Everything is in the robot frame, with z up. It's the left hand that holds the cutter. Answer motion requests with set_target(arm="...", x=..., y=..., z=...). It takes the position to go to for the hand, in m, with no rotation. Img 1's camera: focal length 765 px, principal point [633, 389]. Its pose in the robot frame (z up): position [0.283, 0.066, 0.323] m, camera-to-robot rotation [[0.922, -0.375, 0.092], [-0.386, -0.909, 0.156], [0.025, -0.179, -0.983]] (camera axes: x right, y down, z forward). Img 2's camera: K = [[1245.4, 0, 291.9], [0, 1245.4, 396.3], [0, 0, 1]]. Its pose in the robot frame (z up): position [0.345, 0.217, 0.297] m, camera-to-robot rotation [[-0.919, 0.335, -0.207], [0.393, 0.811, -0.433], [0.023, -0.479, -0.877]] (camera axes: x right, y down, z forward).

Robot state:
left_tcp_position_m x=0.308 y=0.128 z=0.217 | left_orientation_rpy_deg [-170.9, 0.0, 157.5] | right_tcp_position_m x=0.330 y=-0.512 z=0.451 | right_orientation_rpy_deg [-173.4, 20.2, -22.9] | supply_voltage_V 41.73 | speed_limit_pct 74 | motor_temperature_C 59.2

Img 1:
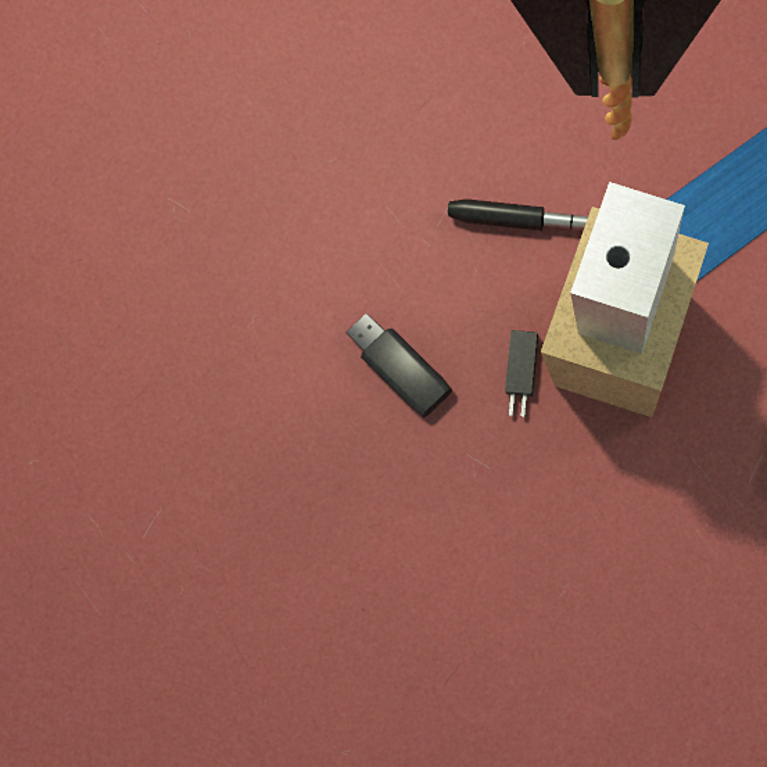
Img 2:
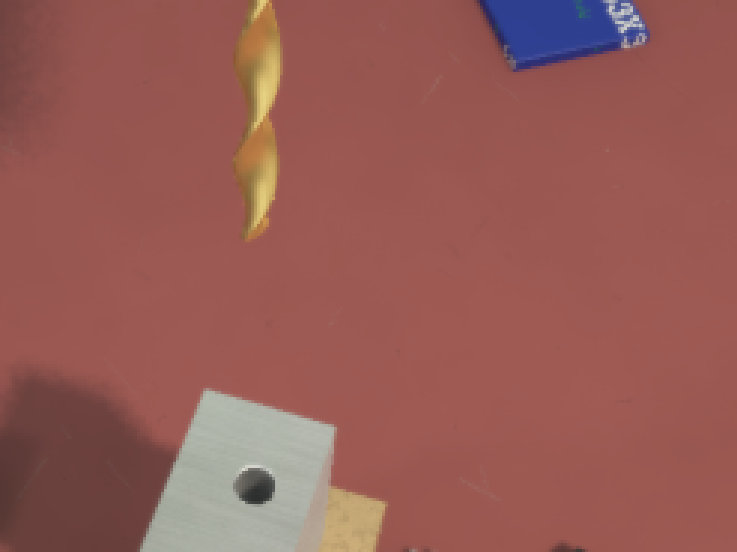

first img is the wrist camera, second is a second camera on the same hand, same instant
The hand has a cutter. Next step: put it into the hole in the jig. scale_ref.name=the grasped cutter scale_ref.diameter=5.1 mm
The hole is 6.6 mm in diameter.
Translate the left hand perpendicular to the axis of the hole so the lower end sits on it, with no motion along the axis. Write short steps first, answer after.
Now at x=0.308 y=0.128 z=0.217
Move by x=0.000 y=-0.001 z=0.000
x: 0.308 + 0.000 = 0.308
y: 0.128 - 0.001 = 0.127
z: 0.217 + 0.000 = 0.217
Final answer: set_target(arm="left", x=0.308, y=0.127, z=0.217)
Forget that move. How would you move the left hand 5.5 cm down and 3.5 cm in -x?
set_target(arm="left", x=0.273, y=0.128, z=0.162)
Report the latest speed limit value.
74%
